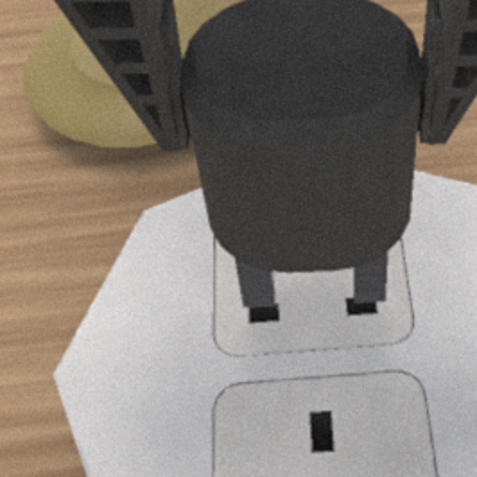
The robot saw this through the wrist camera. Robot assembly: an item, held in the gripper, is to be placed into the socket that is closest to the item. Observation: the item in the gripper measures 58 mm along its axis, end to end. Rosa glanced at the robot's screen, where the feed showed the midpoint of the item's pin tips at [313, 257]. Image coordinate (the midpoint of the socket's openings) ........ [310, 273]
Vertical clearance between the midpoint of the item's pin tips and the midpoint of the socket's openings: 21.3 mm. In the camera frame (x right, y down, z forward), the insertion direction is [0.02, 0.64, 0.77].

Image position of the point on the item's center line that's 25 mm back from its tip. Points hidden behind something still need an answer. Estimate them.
[308, 182]
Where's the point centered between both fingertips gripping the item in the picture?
[304, 132]
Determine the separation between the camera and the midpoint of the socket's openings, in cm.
21.4 cm
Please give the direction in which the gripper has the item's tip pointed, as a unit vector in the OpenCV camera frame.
[0.02, 0.66, 0.76]
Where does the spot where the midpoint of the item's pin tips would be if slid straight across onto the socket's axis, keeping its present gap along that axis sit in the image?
[306, 220]
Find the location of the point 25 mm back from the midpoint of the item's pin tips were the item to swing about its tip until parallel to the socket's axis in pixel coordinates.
[309, 184]
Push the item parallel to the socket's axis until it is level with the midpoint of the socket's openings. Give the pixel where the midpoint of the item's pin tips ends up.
[316, 308]
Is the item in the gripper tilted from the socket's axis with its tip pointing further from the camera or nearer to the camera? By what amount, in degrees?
1° nearer
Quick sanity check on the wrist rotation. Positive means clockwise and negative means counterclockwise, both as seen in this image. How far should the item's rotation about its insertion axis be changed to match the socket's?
-2°
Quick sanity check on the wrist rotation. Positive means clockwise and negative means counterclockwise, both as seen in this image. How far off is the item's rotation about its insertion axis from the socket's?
2°
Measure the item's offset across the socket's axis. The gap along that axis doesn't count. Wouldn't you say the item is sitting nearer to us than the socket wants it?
Yes
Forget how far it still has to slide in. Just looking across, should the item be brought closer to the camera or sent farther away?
farther away
